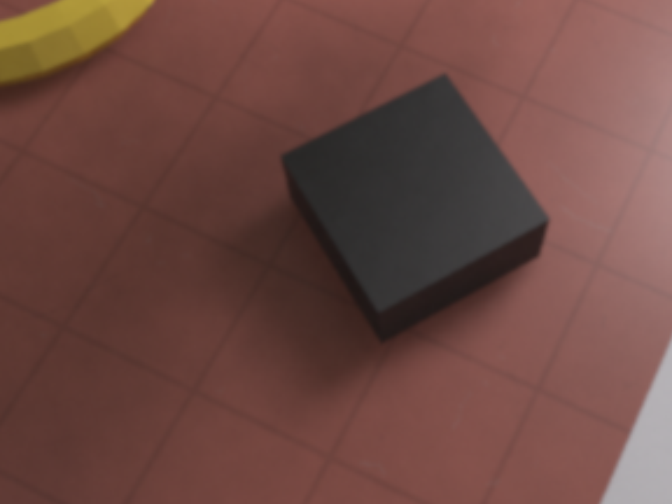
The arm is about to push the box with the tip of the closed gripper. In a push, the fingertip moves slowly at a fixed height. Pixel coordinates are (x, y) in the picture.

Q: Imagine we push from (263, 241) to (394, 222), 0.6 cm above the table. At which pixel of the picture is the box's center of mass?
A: (413, 207)

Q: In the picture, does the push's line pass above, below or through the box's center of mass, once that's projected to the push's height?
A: Through it

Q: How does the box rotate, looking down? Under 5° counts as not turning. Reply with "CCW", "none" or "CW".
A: none
